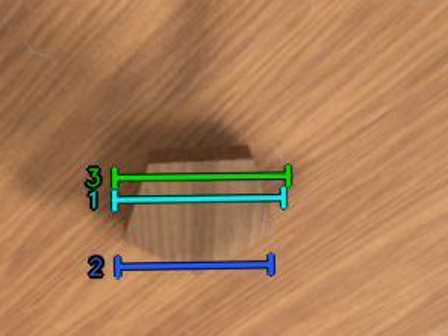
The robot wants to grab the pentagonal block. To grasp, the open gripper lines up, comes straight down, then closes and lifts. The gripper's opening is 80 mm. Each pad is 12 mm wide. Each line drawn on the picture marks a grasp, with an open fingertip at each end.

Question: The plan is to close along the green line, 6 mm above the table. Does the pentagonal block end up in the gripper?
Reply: Yes
